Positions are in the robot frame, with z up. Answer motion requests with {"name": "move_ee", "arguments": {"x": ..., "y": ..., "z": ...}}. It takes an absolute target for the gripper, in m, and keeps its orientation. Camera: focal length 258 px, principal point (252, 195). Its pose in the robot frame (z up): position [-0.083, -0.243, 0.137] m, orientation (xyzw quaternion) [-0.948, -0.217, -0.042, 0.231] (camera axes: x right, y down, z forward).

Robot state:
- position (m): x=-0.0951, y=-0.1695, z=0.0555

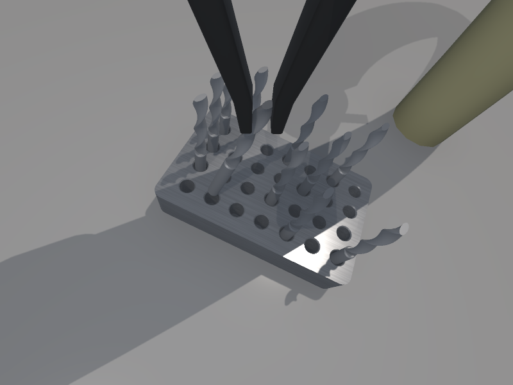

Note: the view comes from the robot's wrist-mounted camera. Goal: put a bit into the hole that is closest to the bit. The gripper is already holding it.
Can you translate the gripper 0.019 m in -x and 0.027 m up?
{"name": "move_ee", "arguments": {"x": -0.1141, "y": -0.1695, "z": 0.0825}}
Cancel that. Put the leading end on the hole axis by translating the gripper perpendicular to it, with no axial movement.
{"name": "move_ee", "arguments": {"x": -0.0942, "y": -0.1725, "z": 0.0555}}
